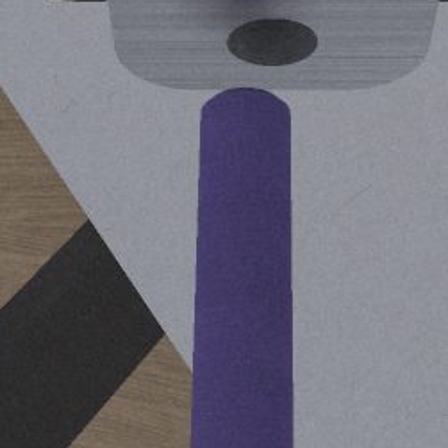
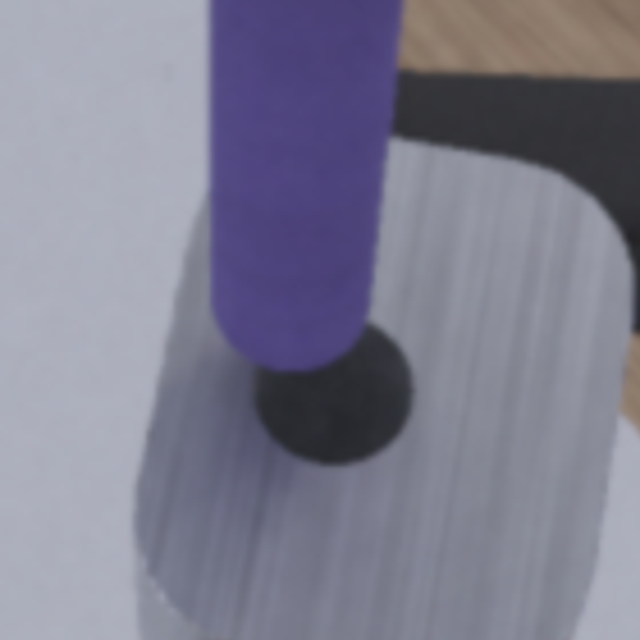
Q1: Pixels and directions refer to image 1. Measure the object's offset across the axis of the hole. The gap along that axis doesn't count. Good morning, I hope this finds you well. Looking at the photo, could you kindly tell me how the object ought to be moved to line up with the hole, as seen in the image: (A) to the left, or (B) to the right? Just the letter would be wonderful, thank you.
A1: B

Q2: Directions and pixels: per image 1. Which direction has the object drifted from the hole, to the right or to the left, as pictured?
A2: It has drifted to the left.

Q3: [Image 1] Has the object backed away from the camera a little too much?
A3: Yes
